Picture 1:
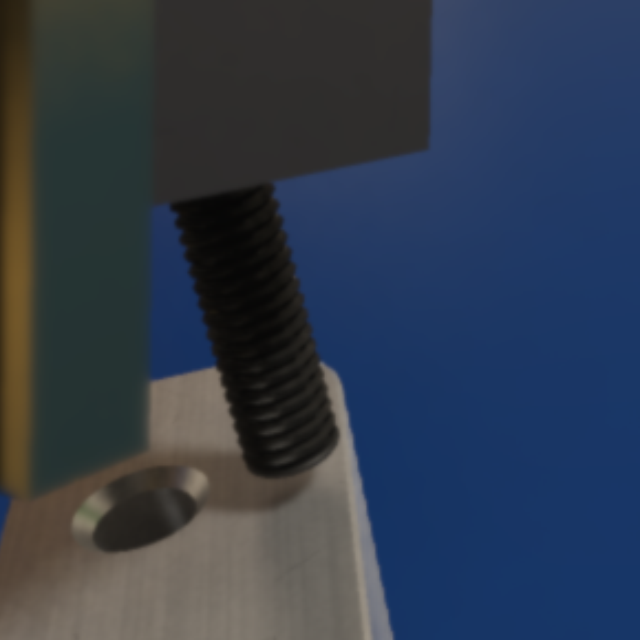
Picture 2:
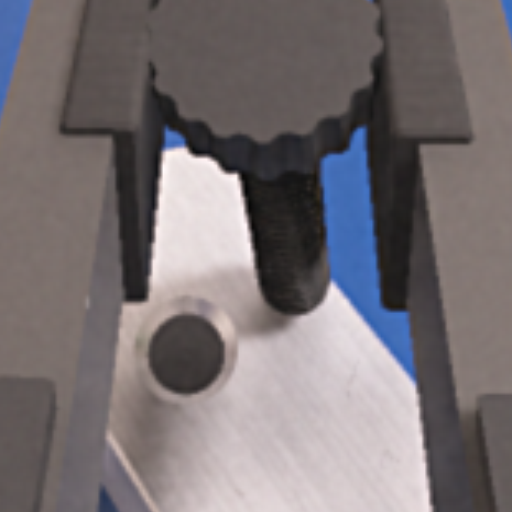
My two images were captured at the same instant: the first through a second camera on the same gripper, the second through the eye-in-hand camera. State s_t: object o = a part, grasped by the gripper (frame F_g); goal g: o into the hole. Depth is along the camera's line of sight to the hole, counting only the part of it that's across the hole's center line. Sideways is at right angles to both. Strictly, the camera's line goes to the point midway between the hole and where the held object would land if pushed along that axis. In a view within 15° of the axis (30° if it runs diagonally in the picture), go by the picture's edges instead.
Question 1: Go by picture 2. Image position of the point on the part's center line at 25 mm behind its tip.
[282, 193]
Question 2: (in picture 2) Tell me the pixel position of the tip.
[294, 280]
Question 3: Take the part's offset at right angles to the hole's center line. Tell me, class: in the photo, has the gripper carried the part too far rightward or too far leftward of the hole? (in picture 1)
It has carried it too far rightward.
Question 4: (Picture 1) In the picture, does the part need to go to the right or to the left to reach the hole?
It needs to go to the left.
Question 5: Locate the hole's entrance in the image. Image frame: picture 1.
[141, 507]
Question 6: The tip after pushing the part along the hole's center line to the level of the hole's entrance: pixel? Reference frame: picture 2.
[293, 292]
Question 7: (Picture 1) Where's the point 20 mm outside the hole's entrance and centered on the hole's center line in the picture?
[97, 338]
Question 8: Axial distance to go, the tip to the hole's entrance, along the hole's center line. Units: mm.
3.9 mm
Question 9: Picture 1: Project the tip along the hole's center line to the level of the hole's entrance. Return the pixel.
[300, 483]
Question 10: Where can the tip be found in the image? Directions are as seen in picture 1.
[293, 451]
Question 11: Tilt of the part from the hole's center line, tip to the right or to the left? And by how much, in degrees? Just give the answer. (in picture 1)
3° right
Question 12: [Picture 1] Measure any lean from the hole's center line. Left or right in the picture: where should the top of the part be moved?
Right
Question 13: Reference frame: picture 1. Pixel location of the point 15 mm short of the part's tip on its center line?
[257, 323]
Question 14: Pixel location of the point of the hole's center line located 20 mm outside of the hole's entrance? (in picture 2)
[178, 287]
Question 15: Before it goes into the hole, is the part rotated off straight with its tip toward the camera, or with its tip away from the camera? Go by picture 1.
It's rotated with its tip toward the camera.
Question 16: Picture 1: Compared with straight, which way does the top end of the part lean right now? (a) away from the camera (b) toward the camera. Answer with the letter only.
a
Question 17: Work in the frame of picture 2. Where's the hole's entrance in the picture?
[185, 348]
